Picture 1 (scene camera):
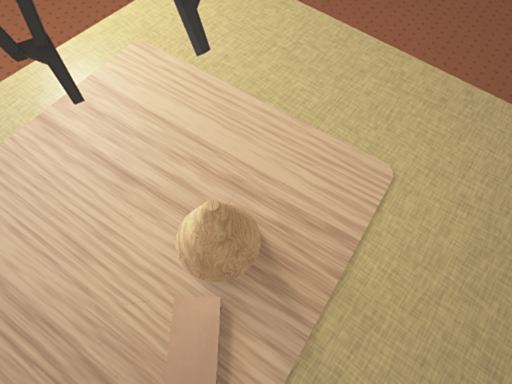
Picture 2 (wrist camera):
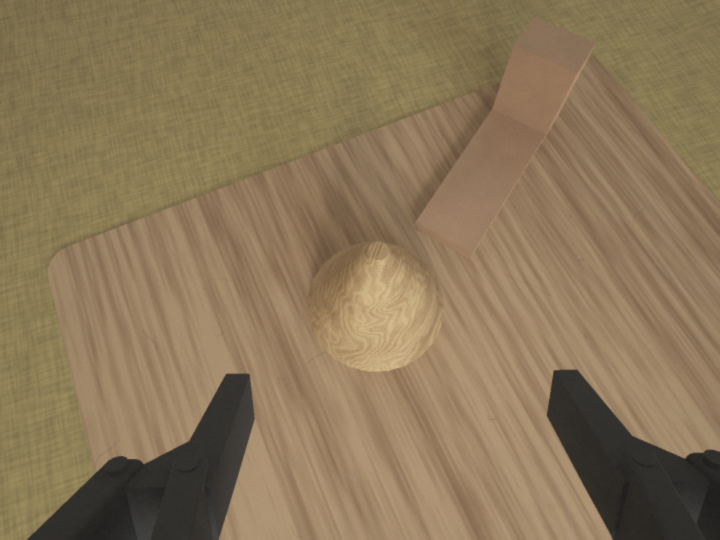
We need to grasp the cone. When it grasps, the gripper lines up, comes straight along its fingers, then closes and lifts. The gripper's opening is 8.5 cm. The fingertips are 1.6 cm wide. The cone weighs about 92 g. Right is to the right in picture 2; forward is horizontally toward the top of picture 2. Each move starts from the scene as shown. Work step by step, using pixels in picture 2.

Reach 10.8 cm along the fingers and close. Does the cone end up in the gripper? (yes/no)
Open fingertips: (295, 260) and (472, 258)
Their height above the table: 6.9 cm
Way in: clear.
The fingers overlap it by 0.7 cm from their tips.
They meet a corner or a slope.
That's too steep for friction to hold.
Answer: no

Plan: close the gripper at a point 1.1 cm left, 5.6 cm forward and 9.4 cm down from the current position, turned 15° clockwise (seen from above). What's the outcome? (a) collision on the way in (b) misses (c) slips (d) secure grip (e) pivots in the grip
Open fingertips: (281, 291) and (446, 332)
Their height above the table: 5.1 cm
Way in: clear.
Between the pads: nothing. They close 0.3 cm short of it.
Answer: b

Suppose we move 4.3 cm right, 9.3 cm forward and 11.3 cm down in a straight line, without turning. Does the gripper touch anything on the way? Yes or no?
Path of the gripper's tip: (401, 395) to (459, 257)
Height above the table: 14.6 cm to 3.2 cm
After 11.2 cm, a finger hits the cone at (362, 266).
Answer: Yes
